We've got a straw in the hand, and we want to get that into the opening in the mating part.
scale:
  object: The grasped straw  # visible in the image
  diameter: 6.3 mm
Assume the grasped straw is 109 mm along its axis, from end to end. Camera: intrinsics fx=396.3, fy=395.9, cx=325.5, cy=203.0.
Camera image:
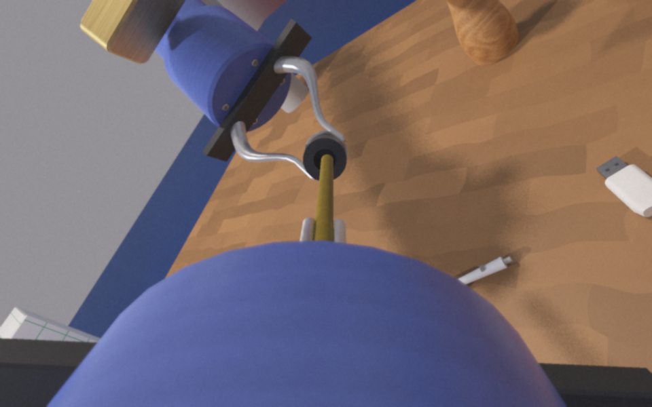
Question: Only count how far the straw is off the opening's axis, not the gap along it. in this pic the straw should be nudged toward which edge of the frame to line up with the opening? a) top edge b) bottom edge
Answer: b
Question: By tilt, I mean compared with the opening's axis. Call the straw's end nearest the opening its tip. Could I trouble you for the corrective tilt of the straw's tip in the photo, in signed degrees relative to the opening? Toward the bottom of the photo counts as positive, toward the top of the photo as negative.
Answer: +7.0°
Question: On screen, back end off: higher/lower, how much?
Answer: Lower, 7.0°
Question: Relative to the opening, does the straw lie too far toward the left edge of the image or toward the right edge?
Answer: It lies too far toward the right edge.
